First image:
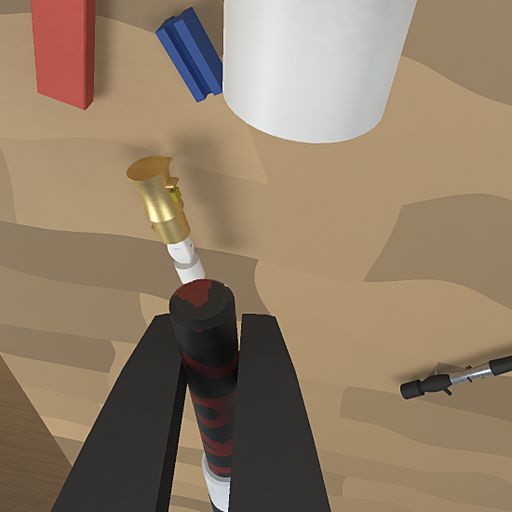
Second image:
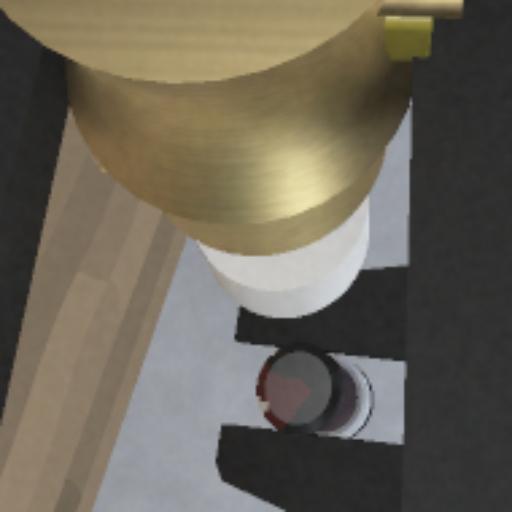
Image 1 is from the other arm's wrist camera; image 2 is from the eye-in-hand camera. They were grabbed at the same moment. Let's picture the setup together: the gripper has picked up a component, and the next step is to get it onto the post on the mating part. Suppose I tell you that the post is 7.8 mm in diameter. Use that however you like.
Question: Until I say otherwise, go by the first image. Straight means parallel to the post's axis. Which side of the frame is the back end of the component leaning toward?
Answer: Right
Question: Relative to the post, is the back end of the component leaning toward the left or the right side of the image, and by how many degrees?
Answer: Toward the right side, 5 degrees
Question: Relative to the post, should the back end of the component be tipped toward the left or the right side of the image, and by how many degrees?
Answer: Toward the left side, 5 degrees
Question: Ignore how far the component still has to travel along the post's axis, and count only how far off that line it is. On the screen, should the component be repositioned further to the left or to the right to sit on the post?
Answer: It should be repositioned further to the left.
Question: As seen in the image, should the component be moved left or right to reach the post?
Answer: Left
